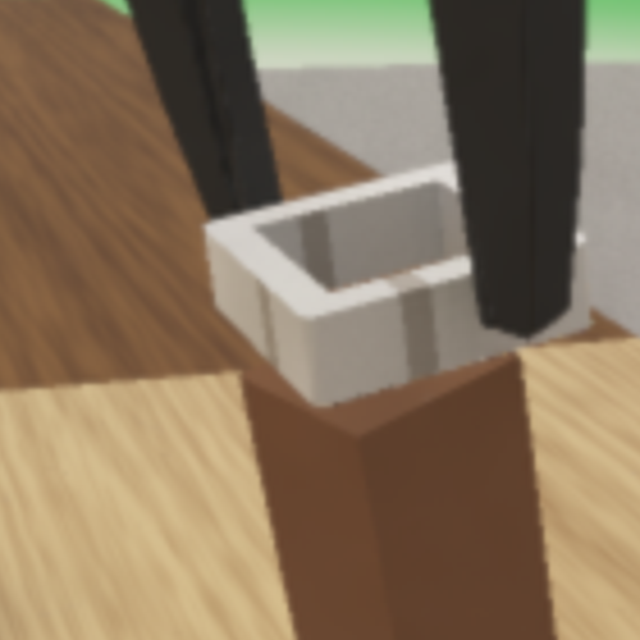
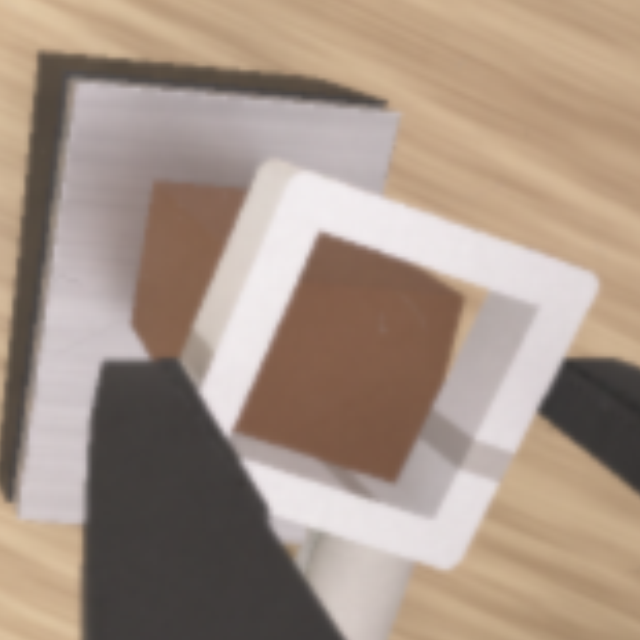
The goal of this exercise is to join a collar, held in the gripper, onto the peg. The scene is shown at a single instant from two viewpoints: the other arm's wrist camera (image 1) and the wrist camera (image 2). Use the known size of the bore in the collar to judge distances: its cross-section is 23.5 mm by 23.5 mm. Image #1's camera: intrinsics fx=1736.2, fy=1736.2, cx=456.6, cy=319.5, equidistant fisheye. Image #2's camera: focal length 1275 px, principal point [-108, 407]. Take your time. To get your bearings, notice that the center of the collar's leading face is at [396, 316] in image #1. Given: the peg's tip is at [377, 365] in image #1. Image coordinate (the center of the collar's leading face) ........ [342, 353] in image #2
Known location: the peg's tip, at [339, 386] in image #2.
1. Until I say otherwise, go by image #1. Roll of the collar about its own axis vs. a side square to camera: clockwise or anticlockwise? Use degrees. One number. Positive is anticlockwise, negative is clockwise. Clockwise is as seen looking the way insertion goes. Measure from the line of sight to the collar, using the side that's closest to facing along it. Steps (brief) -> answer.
Across its leading end, its midline runs from [261, 354] to [525, 280]
Square to the camera, that would run from [252, 332] to [541, 299]
So it's rolled about 22° anticlockwise
=> 22

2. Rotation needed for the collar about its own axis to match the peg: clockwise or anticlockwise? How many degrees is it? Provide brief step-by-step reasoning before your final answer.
Across its leading end, its midline runs from [261, 354] to [525, 280]
Matched to the peg, that would run from [277, 365] to [506, 271]
So it's rolled about 13° clockwise
=> 13° anticlockwise

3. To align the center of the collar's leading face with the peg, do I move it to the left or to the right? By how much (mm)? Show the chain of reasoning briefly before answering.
Leading end at [396, 316], peg at [377, 365]
Gap along the axis ≈ 3.5 mm
Pushed straight on, it lands at [401, 344]
Its miss has a component of 26.5 px to the right
Scale that way ≈ 8.96 px/mm
Offset = 26.5 / 8.96 = 3.0 mm
=> 3.0 mm left

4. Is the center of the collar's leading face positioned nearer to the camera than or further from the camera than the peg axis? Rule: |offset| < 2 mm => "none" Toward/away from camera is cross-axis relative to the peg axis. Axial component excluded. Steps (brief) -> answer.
Image #1: leading end at [396, 316], peg at [377, 365]
Image #2: leading end at [342, 353], peg at [339, 386]
Let g be the gap along the axis, d the offset away from image #1's camera, and s the offset to the right in image #1
s ≈ 3.0 mm
In image #1 it looks 5.1 mm out along the axis: 0.9 g + 0.44 d = 5.1
In image #2 it looks -2.4 mm out along the axis: 0.45 g - 0.89 d - 0.07 s = -2.4
Solving: g = 3.6 mm, d = 4.3 mm
=> further

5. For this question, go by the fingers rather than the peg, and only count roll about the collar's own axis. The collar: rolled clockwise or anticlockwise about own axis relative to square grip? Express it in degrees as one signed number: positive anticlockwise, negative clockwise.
-19
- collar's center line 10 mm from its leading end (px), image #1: [387, 233]
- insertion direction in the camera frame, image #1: [0.13, 0.90, 0.43]
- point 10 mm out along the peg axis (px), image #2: [371, 418]
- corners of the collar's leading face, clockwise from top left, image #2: [263, 155], [551, 256], [414, 533], [142, 445]
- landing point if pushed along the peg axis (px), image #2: [331, 343]

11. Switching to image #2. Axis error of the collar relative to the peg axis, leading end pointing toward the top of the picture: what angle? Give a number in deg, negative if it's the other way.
-2

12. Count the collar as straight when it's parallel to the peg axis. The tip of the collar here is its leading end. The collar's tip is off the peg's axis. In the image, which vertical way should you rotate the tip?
Up
